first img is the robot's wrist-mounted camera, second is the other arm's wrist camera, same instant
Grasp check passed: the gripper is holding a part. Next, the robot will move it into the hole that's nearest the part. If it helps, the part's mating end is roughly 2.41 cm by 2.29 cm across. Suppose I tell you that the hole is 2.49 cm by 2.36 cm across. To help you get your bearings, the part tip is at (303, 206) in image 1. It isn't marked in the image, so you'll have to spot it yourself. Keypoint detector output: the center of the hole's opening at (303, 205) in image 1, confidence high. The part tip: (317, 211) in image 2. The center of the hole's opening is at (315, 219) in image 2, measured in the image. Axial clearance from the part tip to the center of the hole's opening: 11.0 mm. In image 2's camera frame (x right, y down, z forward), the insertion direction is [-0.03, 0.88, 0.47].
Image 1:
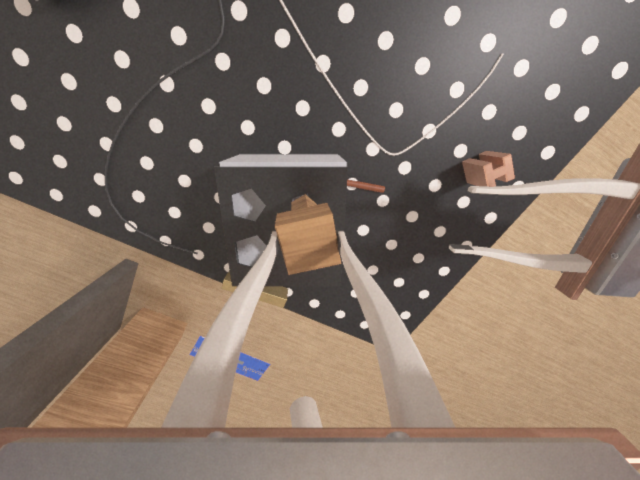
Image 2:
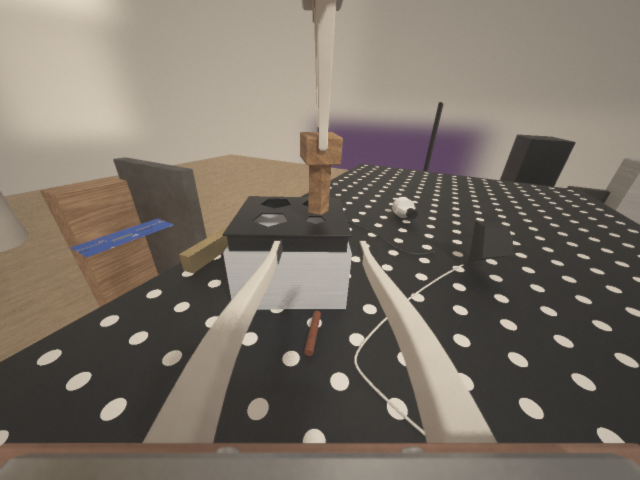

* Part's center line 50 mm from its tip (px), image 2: (319, 168)
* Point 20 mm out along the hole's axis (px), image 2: (315, 203)
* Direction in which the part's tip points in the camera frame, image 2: [-0.04, 0.85, 0.52]
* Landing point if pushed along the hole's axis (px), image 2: (317, 219)
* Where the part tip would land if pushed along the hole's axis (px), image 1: (303, 203)
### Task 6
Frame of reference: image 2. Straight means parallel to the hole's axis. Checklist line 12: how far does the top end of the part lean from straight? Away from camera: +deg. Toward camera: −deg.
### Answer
-3.5°
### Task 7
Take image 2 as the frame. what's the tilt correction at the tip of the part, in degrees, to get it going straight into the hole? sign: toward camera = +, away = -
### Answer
+3.5°
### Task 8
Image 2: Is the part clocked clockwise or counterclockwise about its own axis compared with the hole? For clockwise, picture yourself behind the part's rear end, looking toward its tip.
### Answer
Counterclockwise
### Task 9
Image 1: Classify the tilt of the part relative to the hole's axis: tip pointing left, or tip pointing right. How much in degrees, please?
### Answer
Left, 3.4 degrees
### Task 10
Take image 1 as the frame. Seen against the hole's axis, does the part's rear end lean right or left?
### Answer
Right
